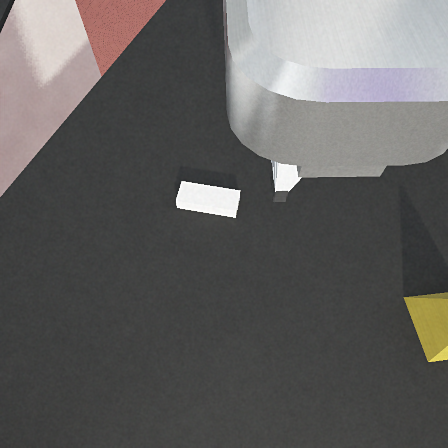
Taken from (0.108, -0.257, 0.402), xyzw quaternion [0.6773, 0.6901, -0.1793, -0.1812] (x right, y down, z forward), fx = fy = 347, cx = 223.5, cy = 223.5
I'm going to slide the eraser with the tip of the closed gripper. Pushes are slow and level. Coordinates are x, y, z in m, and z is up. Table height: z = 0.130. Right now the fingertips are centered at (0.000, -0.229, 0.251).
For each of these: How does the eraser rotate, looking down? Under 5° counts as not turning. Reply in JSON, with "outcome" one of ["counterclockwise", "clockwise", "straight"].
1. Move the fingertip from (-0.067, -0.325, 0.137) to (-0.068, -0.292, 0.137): {"outcome": "straight"}
